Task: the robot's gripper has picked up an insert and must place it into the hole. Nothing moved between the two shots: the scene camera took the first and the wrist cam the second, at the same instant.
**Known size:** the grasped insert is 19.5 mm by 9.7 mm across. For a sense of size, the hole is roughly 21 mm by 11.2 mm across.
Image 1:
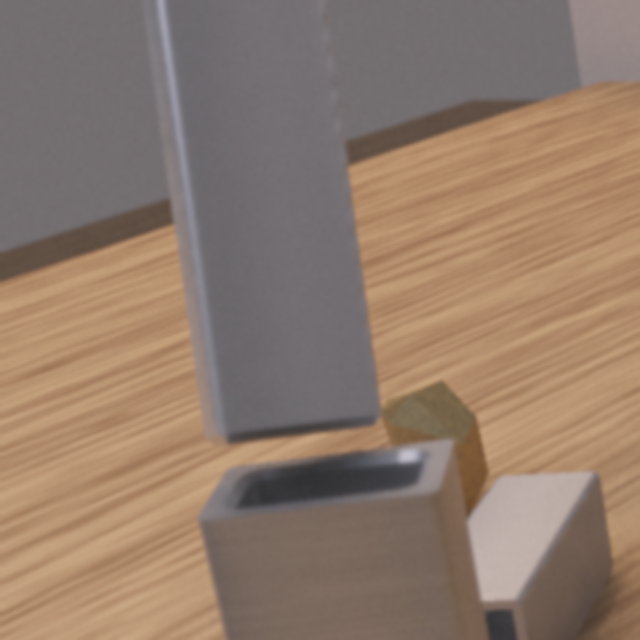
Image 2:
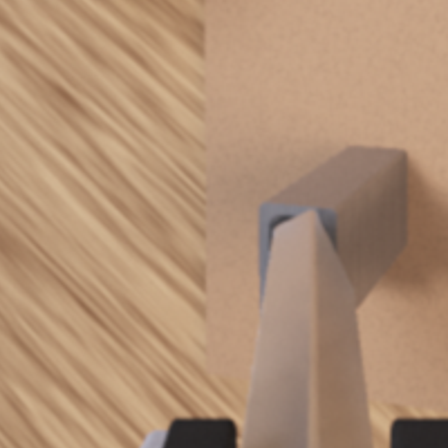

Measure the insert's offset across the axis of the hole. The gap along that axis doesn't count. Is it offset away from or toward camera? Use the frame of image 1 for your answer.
Away
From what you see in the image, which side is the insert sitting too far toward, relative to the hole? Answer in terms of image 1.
The left
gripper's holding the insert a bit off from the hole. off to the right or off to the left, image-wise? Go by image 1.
to the left
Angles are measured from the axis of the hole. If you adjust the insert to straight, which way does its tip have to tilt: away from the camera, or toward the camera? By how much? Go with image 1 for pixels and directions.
Away from the camera, 19 degrees
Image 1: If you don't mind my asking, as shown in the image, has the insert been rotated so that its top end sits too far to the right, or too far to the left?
Its top end sits 4° too far to the right.
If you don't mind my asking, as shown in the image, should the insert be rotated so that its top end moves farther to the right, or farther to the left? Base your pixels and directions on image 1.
Its top end should move 4° farther to the left.
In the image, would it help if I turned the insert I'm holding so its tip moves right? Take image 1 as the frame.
Yes
